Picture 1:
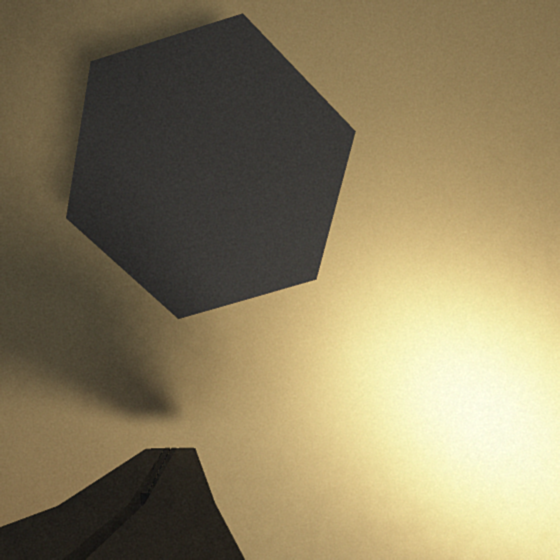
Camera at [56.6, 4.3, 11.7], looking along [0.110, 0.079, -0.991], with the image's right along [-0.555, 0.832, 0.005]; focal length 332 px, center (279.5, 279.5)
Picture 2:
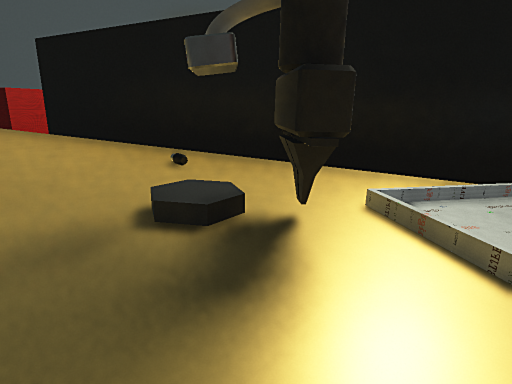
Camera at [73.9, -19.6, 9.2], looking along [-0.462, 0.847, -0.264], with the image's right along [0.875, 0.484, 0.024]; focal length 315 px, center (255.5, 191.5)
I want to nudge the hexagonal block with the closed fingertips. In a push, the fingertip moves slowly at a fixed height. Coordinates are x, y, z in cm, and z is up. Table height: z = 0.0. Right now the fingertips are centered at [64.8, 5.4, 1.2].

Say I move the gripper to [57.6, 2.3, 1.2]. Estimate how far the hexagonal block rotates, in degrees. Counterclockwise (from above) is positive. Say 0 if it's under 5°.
0

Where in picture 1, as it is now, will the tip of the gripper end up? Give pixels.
[205, 224]

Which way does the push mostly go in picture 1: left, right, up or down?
up

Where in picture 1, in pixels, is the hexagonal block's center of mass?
[214, 180]

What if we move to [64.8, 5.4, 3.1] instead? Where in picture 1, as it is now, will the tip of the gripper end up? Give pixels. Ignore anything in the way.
[150, 495]

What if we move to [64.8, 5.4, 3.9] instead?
[138, 520]

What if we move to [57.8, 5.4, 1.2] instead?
[285, 283]
